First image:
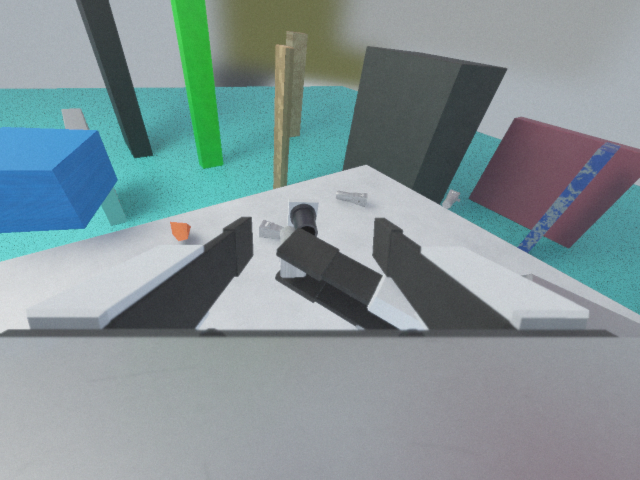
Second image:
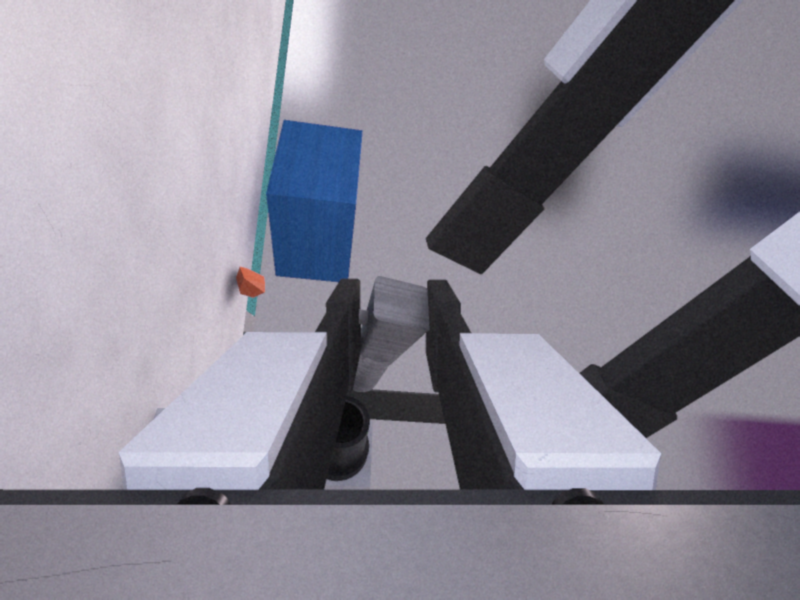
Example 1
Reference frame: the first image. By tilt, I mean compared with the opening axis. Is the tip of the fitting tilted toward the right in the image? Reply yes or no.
no
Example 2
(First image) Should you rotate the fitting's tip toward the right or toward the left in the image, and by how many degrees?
Toward the right, 2°
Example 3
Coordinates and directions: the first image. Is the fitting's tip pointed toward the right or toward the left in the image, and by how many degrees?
Toward the left, 2°
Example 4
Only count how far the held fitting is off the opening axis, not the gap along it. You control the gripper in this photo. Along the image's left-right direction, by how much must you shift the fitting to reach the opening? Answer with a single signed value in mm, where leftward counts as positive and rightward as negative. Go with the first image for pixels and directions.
-14.7 mm
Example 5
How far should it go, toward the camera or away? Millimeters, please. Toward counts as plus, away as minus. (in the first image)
-7.4 mm
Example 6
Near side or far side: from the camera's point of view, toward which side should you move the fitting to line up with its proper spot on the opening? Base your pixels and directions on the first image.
Far side
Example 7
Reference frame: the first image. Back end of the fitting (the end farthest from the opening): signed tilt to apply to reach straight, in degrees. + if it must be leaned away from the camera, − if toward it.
11°
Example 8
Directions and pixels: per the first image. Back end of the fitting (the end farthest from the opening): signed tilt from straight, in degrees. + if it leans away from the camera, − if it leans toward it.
-11°
